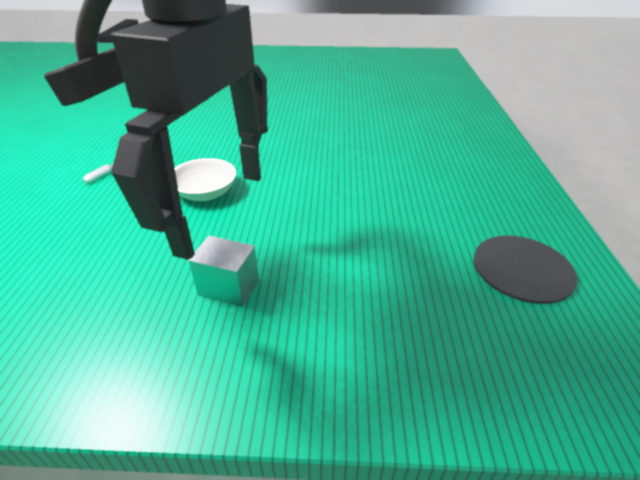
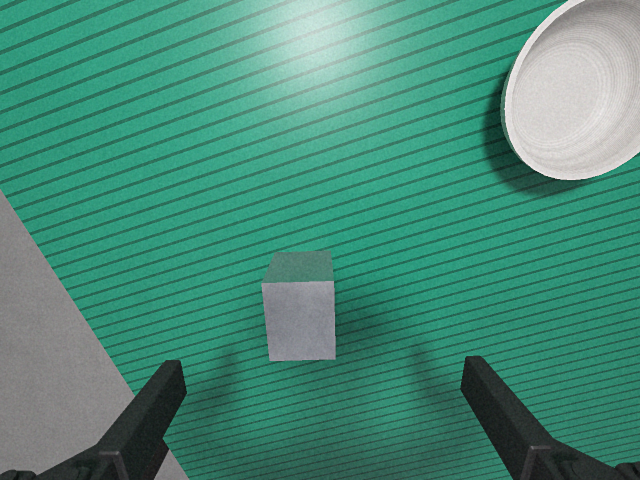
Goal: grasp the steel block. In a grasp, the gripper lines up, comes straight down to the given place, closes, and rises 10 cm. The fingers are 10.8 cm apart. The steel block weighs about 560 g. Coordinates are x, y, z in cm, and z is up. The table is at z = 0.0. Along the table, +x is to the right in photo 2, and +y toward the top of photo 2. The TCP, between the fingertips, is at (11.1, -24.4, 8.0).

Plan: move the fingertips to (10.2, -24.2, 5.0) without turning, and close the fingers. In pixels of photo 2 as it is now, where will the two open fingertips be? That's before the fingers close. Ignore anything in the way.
(191, 327) and (414, 323)

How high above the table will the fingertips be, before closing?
5.0 cm

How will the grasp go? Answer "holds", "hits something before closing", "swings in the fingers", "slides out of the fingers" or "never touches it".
never touches it
